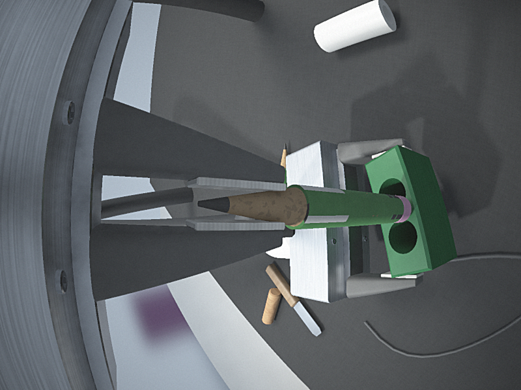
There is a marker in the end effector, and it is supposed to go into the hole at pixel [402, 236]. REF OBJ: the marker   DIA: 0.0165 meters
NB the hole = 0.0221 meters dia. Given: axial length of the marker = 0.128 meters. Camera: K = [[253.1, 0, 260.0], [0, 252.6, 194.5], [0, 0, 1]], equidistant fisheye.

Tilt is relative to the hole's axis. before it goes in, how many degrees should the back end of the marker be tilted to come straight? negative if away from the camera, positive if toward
-5.5°

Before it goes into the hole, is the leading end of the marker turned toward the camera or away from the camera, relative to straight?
away

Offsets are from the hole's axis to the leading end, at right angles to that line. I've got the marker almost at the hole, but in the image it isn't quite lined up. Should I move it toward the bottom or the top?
bottom

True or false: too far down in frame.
False
